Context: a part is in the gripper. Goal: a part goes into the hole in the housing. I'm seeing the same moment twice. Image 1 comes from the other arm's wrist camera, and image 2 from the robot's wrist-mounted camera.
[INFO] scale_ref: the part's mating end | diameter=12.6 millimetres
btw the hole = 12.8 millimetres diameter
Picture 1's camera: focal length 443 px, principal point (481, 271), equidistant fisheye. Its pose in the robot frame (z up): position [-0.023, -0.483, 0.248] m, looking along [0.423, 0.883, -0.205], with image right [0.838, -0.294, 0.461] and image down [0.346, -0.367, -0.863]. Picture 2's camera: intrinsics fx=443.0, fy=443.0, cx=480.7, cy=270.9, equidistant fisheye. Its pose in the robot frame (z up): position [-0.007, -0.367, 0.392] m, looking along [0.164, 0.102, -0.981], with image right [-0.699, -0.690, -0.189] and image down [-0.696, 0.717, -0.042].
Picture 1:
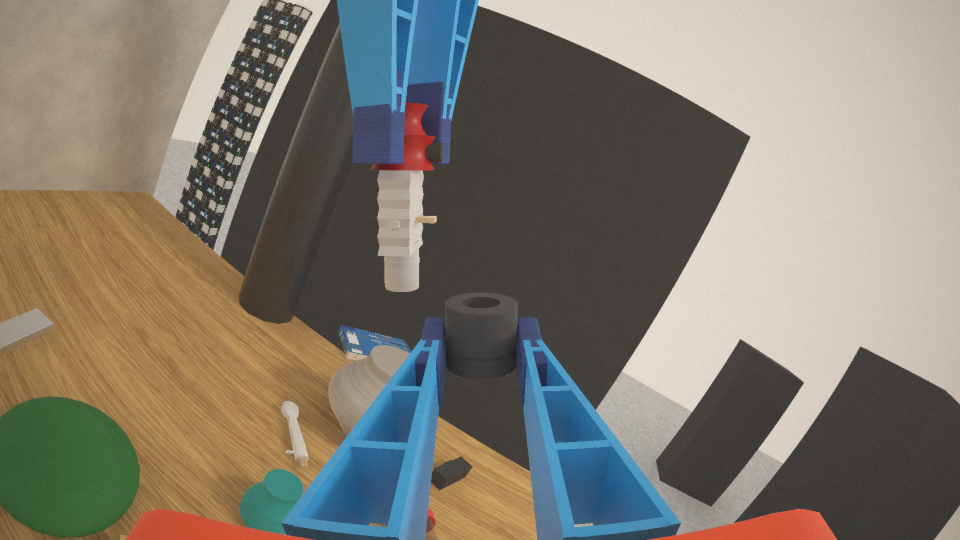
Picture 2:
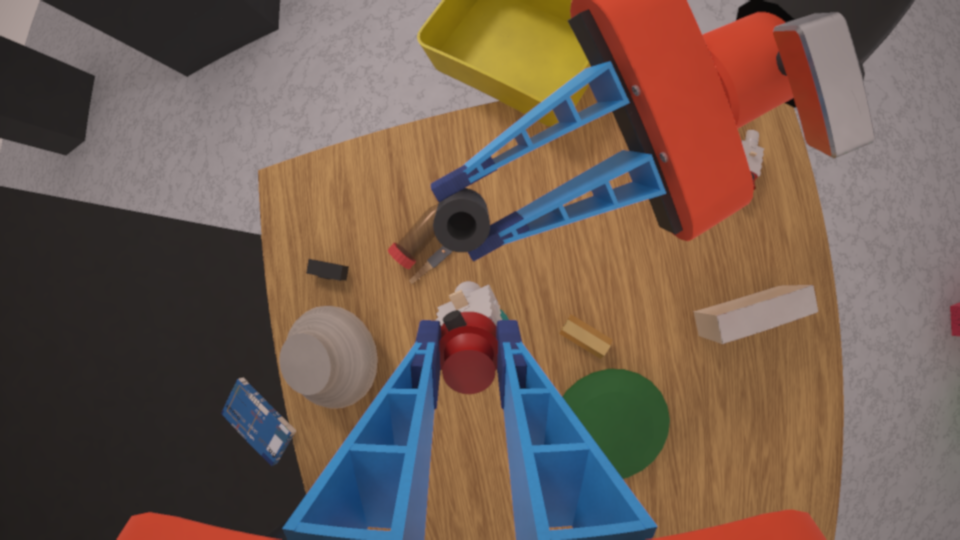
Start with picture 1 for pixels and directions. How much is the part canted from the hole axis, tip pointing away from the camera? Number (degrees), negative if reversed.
1
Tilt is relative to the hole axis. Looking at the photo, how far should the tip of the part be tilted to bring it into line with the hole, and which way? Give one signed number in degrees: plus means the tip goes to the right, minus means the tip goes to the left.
2°
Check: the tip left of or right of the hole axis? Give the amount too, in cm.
2.76 cm left
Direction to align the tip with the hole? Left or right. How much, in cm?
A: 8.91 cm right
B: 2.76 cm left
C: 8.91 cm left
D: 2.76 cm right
D
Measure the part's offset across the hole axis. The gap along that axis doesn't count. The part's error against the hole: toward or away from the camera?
Away
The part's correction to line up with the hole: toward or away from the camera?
Toward
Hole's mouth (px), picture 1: (481, 302)
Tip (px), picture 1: (401, 287)
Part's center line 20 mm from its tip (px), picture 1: (401, 233)
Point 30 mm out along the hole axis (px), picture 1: (481, 212)
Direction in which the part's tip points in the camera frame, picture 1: [-0.04, 0.97, 0.24]
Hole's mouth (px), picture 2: (461, 225)
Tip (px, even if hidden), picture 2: (468, 294)
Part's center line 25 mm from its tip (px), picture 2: (468, 318)
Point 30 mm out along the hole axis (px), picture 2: (460, 248)
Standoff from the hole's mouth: 0.18 cm
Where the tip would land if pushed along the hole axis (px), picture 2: (468, 292)
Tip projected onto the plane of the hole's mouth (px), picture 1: (402, 292)
